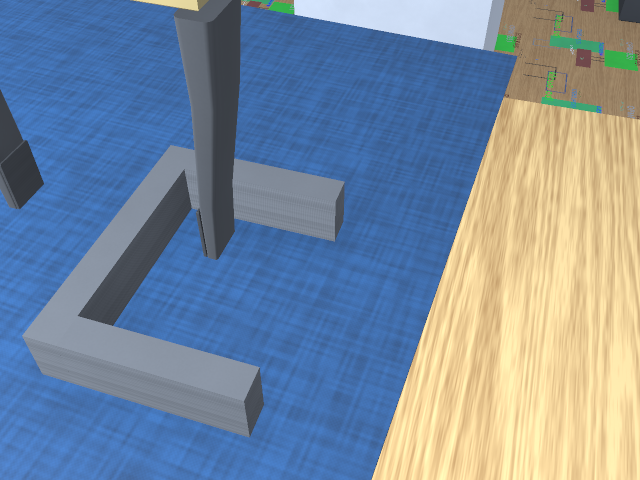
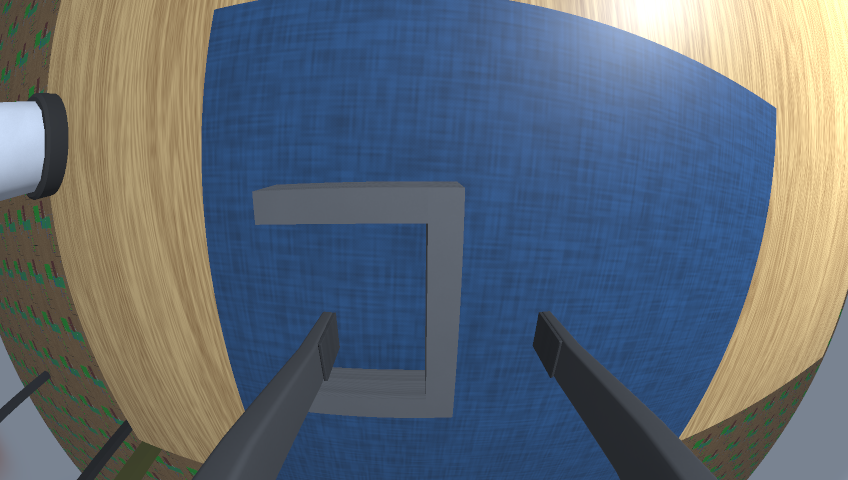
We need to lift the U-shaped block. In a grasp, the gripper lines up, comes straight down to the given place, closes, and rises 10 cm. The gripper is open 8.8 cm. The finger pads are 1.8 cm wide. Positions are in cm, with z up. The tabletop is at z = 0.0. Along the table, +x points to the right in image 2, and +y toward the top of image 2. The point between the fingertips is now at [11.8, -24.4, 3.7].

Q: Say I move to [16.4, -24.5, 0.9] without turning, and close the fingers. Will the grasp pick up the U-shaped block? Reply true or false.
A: false

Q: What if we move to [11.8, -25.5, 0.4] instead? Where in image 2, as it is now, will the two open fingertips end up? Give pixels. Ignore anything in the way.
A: [354, 317] and [515, 317]

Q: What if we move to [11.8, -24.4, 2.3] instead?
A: [343, 315] and [526, 315]
